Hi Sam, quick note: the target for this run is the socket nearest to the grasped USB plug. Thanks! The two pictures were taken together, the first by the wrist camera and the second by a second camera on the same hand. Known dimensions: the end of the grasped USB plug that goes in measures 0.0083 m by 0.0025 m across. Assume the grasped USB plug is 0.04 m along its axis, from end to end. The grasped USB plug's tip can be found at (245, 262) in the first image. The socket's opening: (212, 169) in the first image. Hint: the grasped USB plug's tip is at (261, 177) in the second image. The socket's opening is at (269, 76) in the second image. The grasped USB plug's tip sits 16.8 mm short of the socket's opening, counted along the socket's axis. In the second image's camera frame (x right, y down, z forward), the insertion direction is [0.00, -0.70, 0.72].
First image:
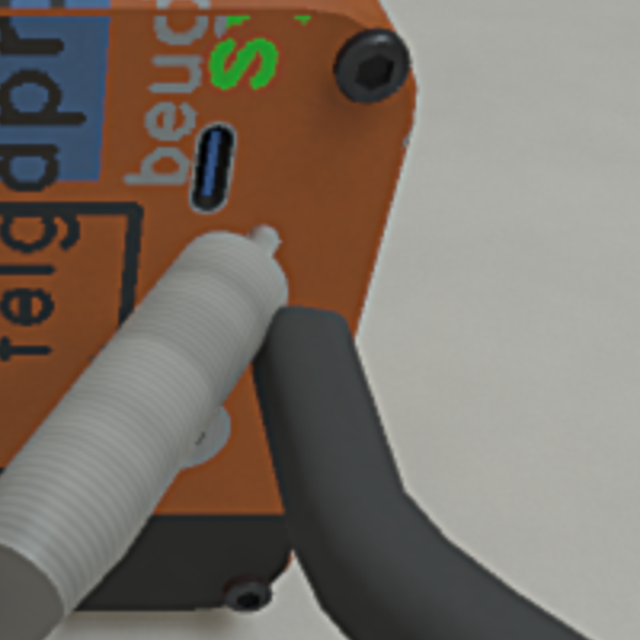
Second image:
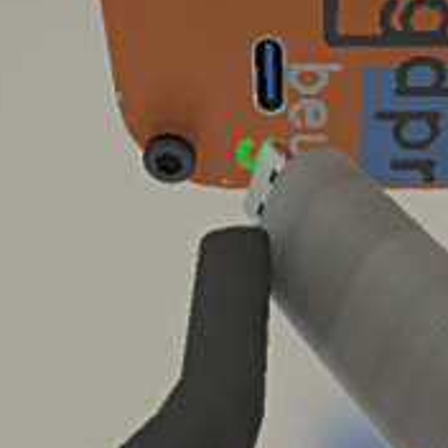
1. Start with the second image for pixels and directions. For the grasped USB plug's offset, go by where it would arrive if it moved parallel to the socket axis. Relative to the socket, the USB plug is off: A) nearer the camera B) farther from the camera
B

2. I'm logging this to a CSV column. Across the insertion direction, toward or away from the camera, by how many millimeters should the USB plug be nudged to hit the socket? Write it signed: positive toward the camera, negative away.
2

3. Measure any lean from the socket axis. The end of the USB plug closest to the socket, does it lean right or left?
It leans left.

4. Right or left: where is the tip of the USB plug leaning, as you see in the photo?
left

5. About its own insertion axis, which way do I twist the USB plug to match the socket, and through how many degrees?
Counterclockwise, through 23 degrees.

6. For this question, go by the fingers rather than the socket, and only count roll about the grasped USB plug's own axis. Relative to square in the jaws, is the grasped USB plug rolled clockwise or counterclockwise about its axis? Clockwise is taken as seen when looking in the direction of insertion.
clockwise
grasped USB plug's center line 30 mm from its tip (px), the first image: (69, 501)
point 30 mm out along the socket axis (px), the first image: (266, 389)
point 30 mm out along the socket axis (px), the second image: (257, 248)
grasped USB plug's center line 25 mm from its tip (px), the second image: (404, 334)
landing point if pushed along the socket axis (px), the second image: (267, 90)
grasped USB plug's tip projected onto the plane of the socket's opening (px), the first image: (217, 152)

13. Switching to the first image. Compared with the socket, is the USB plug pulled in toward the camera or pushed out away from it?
Pulled in

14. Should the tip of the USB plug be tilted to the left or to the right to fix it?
The tip should be tilted to the left.

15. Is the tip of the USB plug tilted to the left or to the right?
The tip is tilted to the right.
